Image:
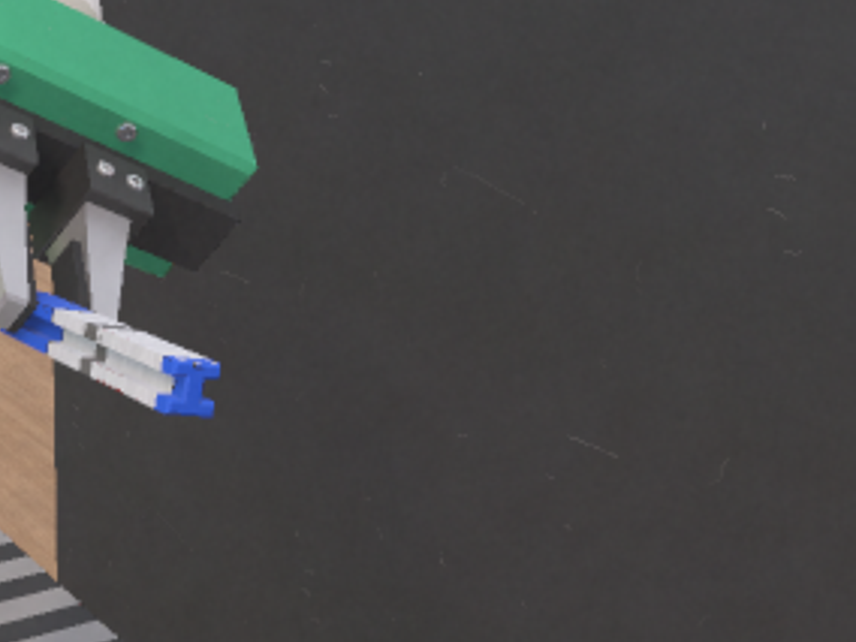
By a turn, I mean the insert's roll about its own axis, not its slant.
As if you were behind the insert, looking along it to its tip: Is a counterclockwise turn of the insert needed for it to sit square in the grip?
Yes
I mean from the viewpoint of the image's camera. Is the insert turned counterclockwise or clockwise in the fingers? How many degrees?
Counterclockwise, 14 degrees
